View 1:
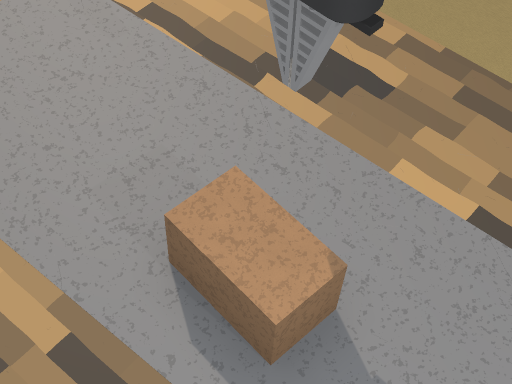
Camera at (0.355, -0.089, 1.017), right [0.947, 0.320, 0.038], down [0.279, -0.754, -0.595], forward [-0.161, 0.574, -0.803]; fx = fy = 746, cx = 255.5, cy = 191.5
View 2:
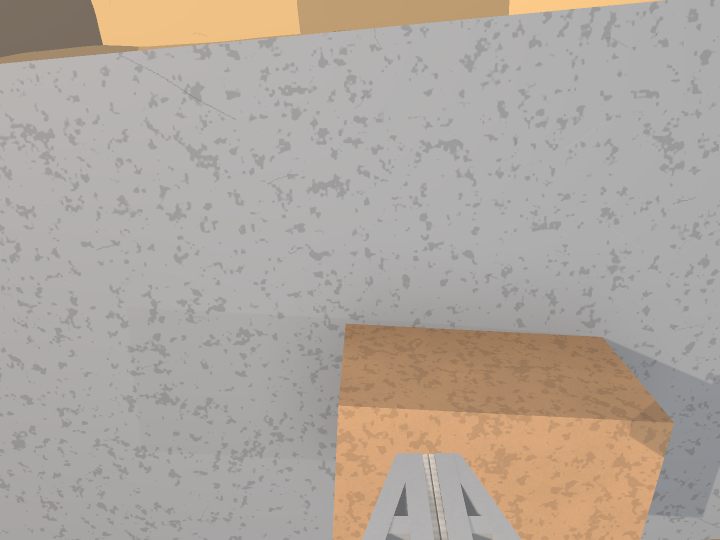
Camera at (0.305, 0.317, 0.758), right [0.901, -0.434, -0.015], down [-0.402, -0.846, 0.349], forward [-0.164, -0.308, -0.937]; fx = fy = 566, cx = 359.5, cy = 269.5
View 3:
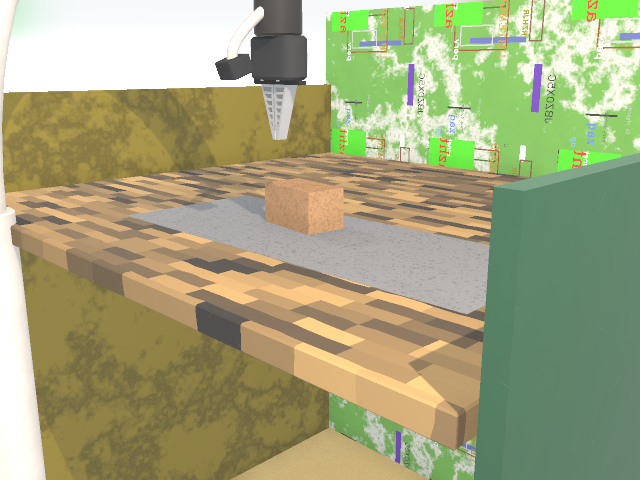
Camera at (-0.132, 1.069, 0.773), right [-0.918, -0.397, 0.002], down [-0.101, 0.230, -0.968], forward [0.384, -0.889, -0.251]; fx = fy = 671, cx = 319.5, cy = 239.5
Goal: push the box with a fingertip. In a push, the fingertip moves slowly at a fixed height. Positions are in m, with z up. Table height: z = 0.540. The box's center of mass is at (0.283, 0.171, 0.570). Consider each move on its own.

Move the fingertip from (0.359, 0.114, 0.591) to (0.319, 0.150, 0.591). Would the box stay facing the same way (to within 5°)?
Yes

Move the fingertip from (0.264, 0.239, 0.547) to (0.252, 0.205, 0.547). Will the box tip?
No.

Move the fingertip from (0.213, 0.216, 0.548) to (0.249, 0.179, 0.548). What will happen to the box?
It slides, and turns counterclockwise by about 5° (seen from above).

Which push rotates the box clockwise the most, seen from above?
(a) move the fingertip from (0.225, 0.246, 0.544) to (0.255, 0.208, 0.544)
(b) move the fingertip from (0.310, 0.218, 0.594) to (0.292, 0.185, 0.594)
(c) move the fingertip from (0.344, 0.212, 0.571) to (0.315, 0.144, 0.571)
(c)
